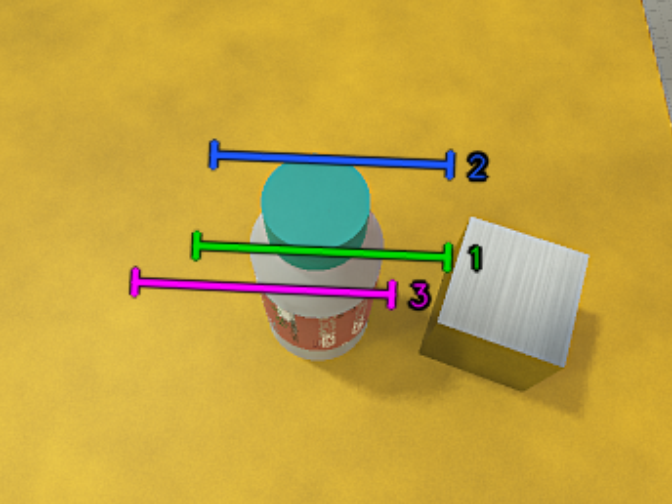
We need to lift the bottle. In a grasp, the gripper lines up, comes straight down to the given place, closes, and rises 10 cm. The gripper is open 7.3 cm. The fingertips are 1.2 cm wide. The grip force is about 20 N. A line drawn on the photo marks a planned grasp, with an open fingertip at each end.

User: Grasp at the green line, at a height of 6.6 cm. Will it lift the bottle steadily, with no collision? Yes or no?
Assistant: Yes
